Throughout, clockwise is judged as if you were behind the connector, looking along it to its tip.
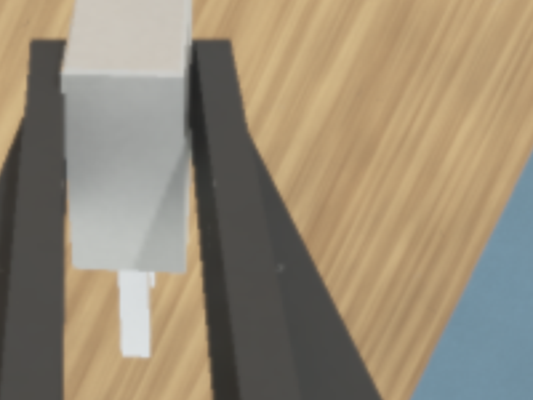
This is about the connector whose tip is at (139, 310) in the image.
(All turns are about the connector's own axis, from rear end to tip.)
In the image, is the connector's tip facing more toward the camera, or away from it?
away

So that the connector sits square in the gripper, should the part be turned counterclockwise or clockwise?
counterclockwise

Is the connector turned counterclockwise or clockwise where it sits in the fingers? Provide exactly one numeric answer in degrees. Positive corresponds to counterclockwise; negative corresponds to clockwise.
-6
